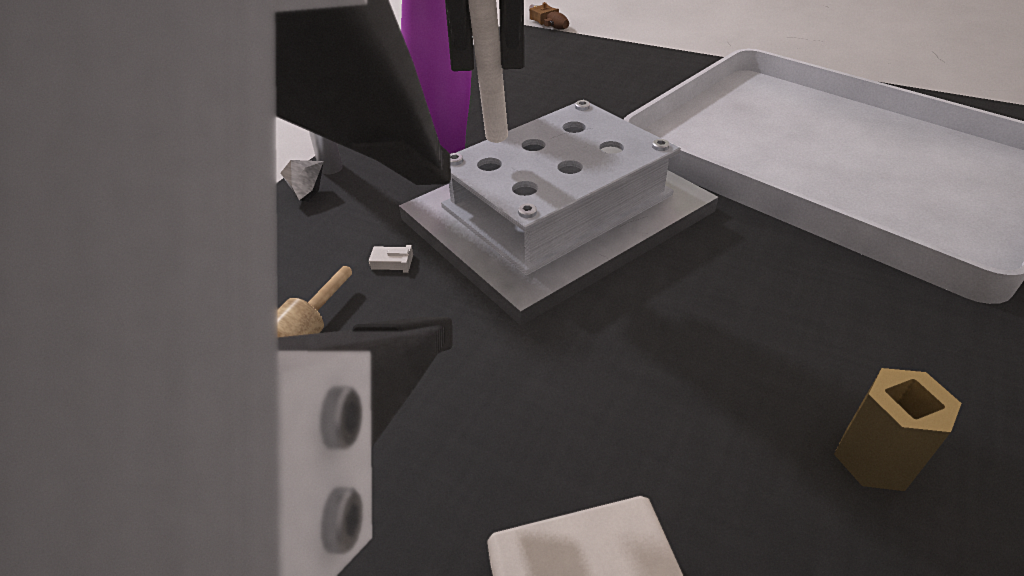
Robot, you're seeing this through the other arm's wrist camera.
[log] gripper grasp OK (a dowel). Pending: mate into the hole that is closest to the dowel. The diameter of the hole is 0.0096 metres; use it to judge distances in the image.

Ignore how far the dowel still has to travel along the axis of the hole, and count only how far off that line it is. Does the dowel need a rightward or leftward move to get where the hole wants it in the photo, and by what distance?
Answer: Leftward, 3.5 mm
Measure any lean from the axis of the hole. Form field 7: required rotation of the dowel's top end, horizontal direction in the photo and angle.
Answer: Right, 2.5°
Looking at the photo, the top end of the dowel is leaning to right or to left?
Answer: left
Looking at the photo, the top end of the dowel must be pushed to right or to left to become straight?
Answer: right
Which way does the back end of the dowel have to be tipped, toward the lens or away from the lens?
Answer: Away from the lens
